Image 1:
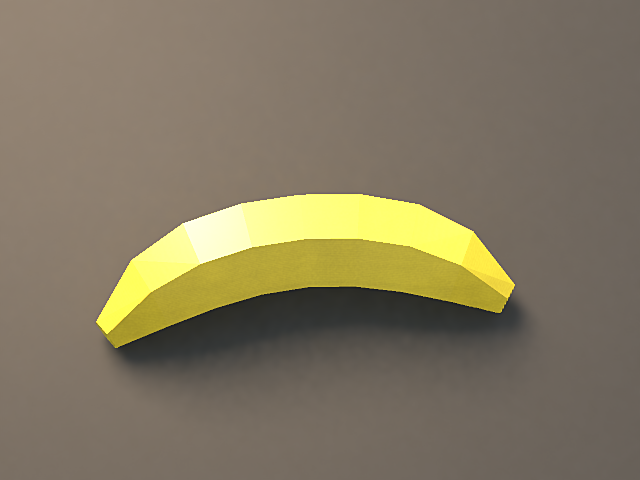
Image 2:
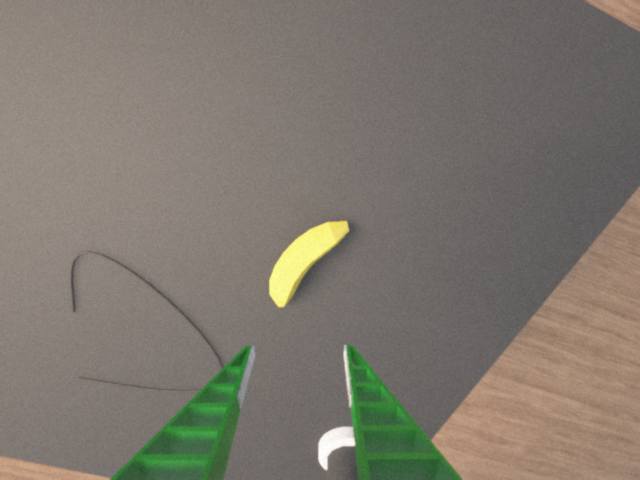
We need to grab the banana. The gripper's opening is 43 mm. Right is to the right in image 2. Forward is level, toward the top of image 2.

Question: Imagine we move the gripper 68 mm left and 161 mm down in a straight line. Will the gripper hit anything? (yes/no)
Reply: no
